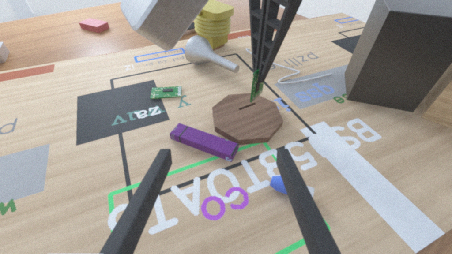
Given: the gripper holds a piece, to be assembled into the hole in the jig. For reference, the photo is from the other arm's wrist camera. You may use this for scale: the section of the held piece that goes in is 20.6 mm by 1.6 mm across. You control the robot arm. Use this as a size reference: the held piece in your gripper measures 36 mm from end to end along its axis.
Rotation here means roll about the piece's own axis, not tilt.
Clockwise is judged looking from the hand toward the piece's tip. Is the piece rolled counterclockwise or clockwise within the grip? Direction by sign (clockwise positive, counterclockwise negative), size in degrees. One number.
-21
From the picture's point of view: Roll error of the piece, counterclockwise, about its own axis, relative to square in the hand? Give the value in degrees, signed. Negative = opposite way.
21
